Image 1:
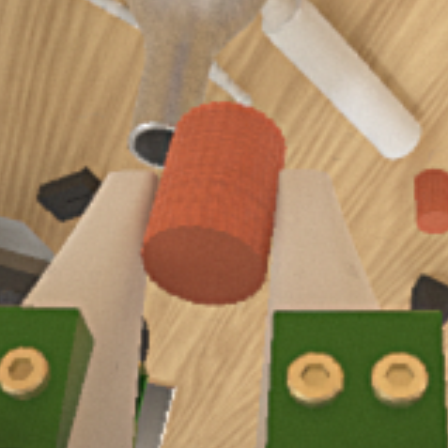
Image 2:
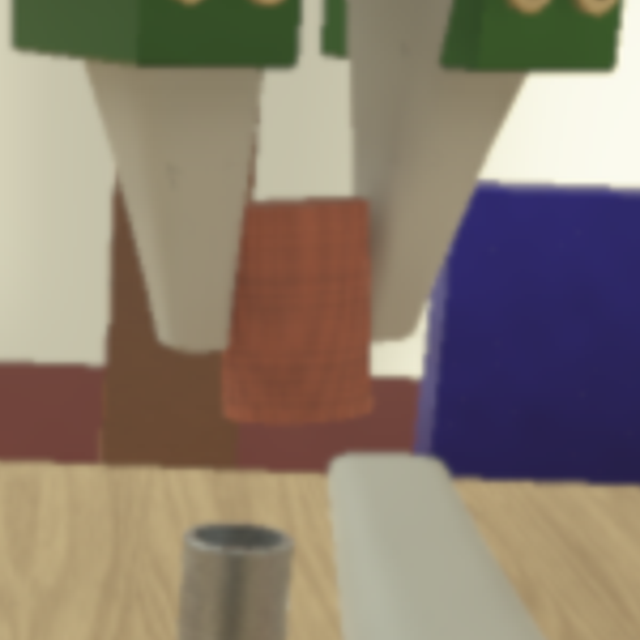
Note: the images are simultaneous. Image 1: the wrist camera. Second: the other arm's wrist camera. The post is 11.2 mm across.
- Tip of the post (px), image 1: (162, 147)
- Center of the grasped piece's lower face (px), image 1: (230, 143)
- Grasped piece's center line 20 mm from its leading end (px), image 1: (205, 254)
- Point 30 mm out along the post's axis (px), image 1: (135, 312)
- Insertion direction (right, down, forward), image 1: [0.00, -0.81, 0.59]
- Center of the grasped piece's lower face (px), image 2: (297, 411)
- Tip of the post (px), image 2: (238, 536)
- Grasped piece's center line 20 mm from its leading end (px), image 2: (292, 222)
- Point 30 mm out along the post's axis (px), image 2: (259, 238)
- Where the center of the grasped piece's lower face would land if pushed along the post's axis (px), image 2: (290, 497)
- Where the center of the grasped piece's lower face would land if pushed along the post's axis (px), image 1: (236, 94)

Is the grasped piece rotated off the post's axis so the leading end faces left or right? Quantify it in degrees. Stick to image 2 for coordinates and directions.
Right, 5.7°

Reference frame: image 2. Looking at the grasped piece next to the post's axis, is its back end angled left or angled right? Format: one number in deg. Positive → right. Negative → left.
-5.7

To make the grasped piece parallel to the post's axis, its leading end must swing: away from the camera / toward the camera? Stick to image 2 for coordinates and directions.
Away

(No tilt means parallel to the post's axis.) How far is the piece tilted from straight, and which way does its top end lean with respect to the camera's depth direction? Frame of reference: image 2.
2.7 degrees, top end away from the camera

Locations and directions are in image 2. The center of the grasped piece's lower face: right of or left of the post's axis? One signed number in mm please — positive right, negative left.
+5.1

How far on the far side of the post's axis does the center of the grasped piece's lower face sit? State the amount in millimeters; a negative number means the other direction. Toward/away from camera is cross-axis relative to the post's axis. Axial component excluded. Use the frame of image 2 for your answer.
+16.7

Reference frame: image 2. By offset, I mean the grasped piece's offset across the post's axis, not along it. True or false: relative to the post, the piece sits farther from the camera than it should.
True

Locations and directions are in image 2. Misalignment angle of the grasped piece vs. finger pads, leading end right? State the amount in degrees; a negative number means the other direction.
+3.5

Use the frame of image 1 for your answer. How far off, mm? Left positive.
-9.9 mm
